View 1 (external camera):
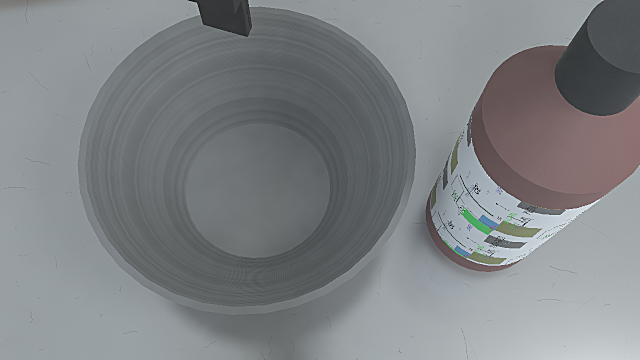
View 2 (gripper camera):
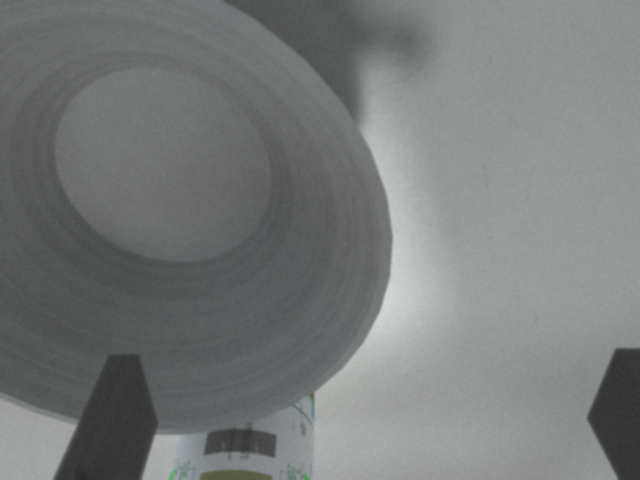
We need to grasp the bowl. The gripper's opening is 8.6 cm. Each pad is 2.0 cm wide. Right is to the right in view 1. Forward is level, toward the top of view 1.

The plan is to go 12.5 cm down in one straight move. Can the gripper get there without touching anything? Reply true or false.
false
